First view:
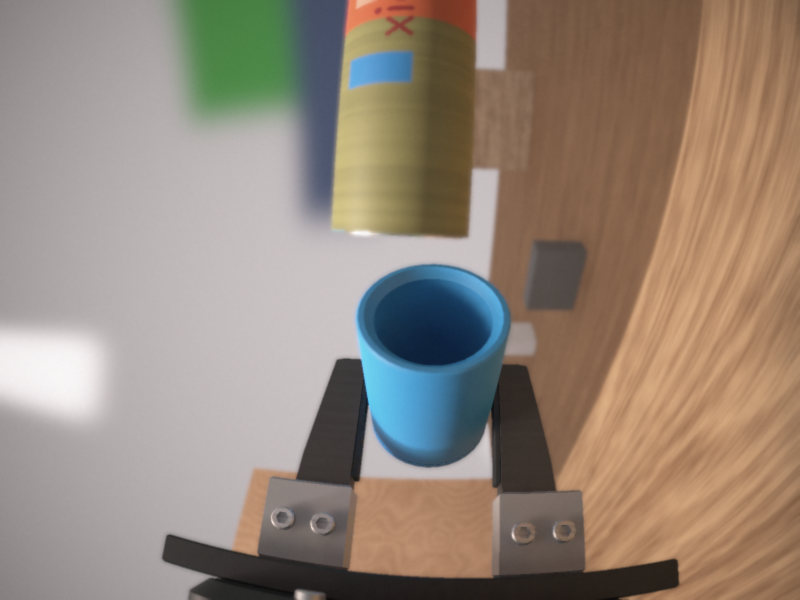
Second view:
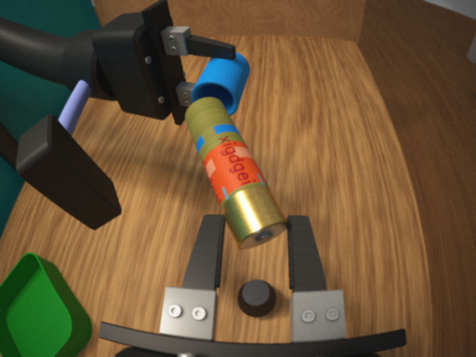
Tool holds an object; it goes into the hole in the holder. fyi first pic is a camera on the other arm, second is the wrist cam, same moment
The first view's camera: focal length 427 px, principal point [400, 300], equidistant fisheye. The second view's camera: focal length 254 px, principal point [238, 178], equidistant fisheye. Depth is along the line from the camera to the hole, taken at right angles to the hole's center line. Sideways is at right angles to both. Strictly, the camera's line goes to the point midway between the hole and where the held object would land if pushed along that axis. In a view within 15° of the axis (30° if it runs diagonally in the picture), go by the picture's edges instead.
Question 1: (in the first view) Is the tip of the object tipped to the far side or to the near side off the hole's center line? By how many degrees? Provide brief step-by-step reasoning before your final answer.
If it were straight, the object would be seen about 55° from end-on
It's seen about 89° from end-on
Its tail end leans 89 - 55 = 34° to the far side, so its tip points to the near side
Answer: Near side, 34 deg
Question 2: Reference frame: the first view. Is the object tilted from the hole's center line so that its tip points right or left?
Left
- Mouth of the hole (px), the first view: [433, 311]
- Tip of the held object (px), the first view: [400, 235]
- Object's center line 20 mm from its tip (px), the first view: [407, 108]
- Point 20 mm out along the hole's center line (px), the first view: [436, 215]
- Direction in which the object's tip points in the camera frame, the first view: [-0.05, 0.99, 0.16]
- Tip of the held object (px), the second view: [204, 113]
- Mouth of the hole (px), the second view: [214, 101]
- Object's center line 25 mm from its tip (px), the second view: [221, 148]
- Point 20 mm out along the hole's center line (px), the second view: [203, 125]
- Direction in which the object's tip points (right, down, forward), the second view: [-0.38, -0.79, 0.49]
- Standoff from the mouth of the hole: 16.2 mm
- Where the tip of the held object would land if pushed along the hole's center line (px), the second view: [213, 93]
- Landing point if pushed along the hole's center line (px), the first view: [402, 309]
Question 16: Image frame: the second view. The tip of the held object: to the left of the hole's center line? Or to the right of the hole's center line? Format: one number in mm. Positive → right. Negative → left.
-2.2
